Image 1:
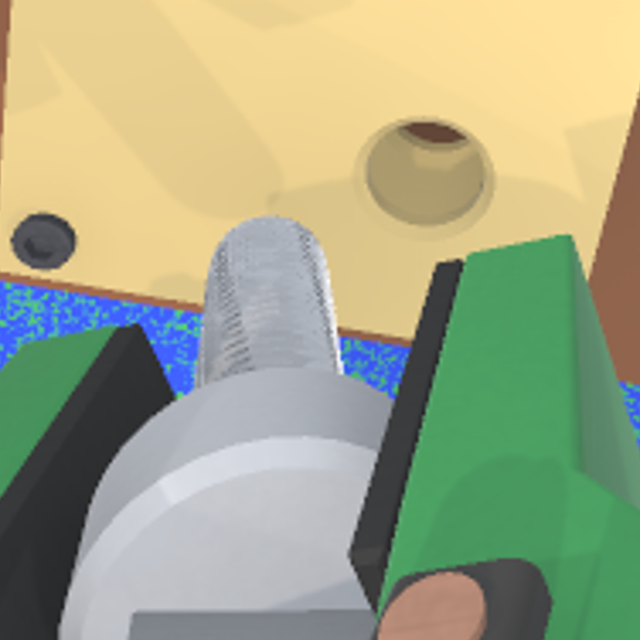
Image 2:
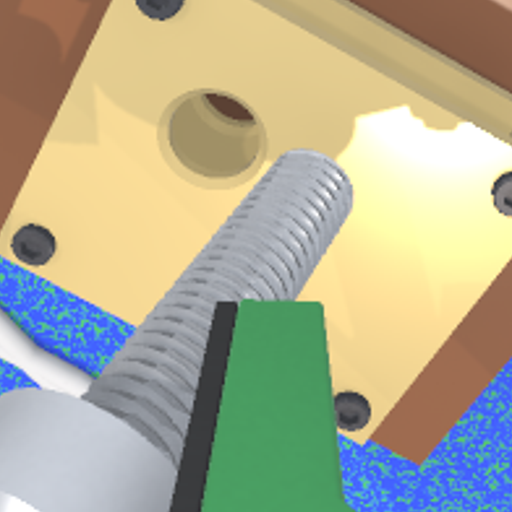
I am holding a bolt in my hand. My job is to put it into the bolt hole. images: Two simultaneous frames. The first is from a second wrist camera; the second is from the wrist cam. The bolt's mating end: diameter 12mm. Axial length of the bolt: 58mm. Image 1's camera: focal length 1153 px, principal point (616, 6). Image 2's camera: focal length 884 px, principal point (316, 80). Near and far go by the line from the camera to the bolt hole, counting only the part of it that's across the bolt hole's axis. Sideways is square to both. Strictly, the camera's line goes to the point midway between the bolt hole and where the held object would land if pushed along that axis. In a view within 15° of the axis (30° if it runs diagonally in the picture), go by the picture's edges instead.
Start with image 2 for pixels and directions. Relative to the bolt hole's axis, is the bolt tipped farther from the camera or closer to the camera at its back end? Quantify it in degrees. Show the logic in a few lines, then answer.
If it were straight, the bolt would be seen about 29° from end-on
It's seen about 42° from end-on
Its back end leans 42 - 29 = 13° farther from the camera, so its tip points closer to the camera
=> farther, 13°
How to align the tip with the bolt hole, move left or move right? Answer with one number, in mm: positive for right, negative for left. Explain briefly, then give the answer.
Tip at (313, 185), bolt hole at (212, 140)
Gap along the axis ≈ 10.9 mm
Pushed straight in, it lands at (322, 148)
Its miss has a component of 106.1 px right
Scale that way ≈ 7.1 px/mm
Offset = 106.1 / 7.1 = 14.9 mm
=> -14.9
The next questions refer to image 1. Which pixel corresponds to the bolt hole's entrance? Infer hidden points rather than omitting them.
(424, 180)
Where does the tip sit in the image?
(268, 268)
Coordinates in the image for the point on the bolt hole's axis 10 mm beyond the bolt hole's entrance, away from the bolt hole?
(414, 227)
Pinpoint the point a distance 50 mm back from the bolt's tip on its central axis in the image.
(272, 554)
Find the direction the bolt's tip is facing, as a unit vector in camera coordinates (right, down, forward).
[-0.29, -0.15, 0.95]
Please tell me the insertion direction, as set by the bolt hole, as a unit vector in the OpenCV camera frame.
[-0.05, -0.35, 0.93]
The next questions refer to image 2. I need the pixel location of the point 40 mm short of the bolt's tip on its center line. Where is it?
(142, 421)
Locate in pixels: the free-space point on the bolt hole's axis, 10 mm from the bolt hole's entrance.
(194, 173)
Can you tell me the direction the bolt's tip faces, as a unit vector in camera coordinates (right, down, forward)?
[0.39, -0.45, 0.80]
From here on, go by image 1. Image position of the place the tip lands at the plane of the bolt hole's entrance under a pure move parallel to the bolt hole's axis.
(290, 214)
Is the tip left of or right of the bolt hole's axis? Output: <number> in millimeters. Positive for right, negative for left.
-13.2
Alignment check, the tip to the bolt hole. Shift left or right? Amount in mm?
right, 13.2 mm
